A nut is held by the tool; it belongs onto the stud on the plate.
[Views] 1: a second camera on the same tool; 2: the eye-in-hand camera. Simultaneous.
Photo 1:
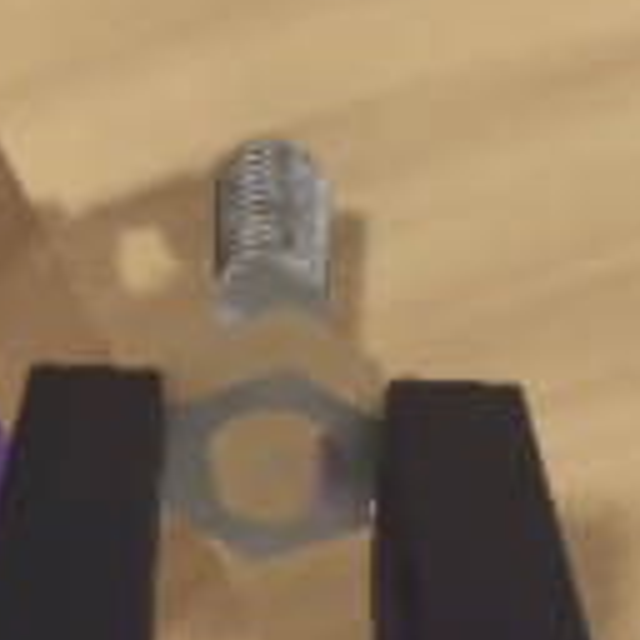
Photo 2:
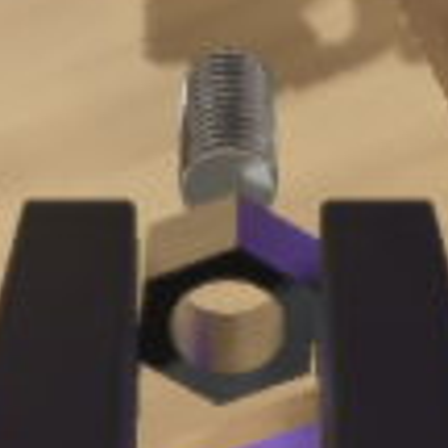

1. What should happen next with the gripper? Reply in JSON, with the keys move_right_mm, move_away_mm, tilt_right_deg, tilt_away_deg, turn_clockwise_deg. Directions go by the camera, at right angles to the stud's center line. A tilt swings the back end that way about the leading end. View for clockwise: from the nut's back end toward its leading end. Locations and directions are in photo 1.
{"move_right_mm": 0.0, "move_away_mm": 0.0, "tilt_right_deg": 0, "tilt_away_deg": 0, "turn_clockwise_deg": 0}
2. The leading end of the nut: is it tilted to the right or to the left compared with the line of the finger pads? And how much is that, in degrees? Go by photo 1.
0 deg
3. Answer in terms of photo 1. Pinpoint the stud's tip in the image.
[271, 305]
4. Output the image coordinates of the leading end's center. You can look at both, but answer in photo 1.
[271, 397]
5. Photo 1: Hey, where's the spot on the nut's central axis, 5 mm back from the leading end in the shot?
[271, 465]
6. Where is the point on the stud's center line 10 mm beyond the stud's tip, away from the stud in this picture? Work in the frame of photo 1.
[271, 432]
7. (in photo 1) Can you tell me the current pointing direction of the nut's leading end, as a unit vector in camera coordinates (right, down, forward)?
[0.00, -0.46, 0.89]
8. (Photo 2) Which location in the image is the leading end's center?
[228, 268]
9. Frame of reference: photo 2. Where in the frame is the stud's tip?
[228, 190]
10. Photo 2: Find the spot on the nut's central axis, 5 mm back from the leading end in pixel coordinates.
[228, 326]
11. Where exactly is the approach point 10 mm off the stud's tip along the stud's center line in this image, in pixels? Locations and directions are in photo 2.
[228, 298]
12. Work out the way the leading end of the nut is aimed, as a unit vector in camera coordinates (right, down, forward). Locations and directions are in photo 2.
[0.00, -0.46, 0.89]
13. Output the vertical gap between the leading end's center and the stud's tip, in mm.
7.4
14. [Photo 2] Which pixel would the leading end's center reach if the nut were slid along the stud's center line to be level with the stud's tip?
[228, 190]
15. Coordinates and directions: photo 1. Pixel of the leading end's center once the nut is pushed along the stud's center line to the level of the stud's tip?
[271, 305]
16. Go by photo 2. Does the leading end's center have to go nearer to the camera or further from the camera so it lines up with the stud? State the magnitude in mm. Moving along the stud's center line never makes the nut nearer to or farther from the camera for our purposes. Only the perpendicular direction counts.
0.0 mm
